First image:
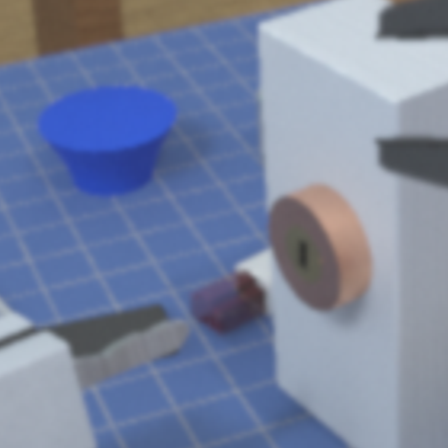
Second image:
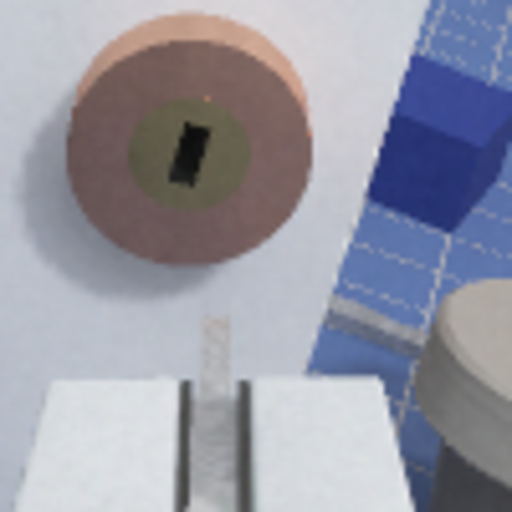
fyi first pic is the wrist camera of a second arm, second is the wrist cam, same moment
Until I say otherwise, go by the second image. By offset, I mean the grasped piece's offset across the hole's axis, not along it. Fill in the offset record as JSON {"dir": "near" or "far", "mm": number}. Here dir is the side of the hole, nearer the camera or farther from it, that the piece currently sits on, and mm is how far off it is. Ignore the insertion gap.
{"dir": "far", "mm": 2.9}
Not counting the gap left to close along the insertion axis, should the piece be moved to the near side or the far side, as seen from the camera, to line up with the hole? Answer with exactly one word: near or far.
near
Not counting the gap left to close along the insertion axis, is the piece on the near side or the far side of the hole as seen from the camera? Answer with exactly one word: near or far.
far
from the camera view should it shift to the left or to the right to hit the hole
to the left
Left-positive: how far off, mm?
-2.9 mm
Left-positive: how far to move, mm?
2.9 mm
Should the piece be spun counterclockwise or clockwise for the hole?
Clockwise
